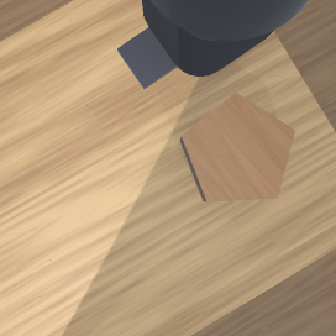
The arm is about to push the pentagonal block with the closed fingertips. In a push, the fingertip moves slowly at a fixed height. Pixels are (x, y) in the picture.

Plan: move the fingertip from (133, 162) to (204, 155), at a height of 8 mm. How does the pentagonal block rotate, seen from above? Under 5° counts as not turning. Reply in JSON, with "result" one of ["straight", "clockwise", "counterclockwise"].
{"result": "straight"}
